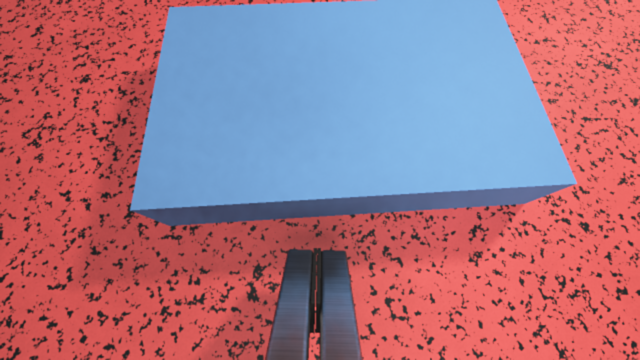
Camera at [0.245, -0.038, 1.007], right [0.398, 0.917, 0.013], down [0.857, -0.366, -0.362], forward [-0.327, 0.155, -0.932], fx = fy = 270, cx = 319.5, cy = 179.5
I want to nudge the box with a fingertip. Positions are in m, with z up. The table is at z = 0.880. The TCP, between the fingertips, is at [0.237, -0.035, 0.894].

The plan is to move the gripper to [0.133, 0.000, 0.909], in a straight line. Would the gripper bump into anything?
Yes

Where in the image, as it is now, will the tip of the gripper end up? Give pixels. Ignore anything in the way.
[298, 29]
